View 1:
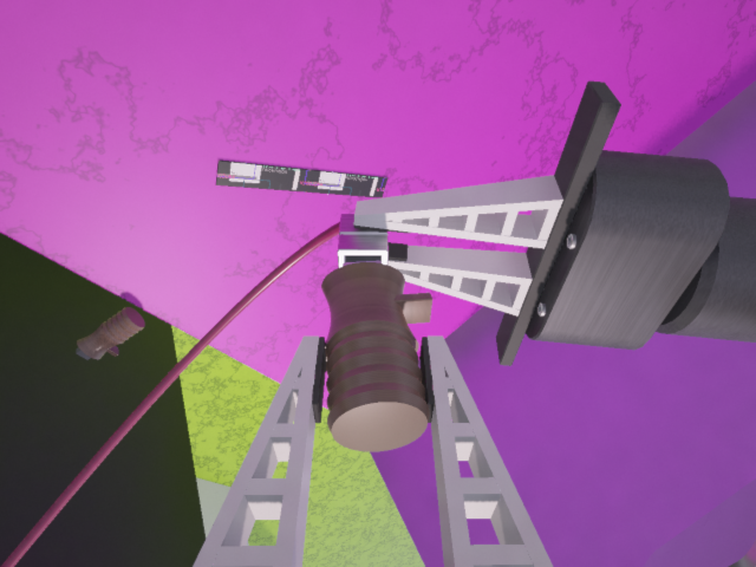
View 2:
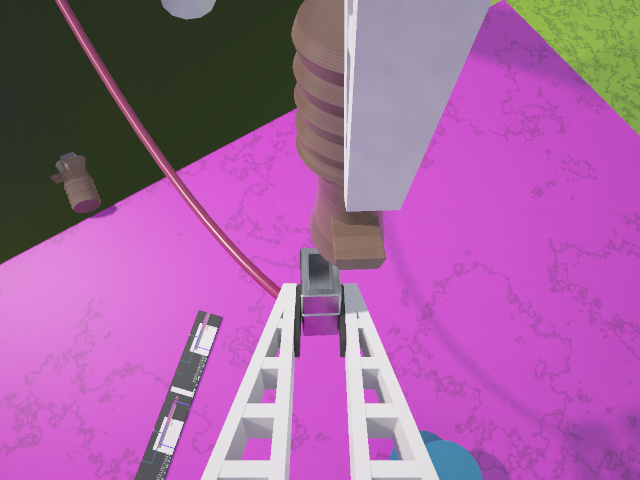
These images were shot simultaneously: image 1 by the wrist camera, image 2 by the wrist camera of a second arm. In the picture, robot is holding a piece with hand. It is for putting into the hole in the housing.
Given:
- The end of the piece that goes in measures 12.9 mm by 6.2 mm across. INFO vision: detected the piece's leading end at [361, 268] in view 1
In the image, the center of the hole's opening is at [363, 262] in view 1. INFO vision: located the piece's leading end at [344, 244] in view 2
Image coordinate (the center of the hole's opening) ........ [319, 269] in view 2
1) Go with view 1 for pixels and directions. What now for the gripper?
Tilt the piece's tail end 5° left, pivoting on its tip. Move the piece 6.9 mm away from the camera. Then slide it straight in.
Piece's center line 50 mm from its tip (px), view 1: [375, 392]
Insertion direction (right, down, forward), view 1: [-0.01, -0.68, 0.73]
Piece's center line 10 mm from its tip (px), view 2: [347, 221]
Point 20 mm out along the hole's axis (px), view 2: [320, 222]
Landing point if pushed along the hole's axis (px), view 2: [342, 268]
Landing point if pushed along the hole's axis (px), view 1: [362, 248]
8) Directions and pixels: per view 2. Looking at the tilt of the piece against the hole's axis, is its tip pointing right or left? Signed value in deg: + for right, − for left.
-1
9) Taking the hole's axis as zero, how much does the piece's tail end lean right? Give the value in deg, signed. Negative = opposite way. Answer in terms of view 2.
+1
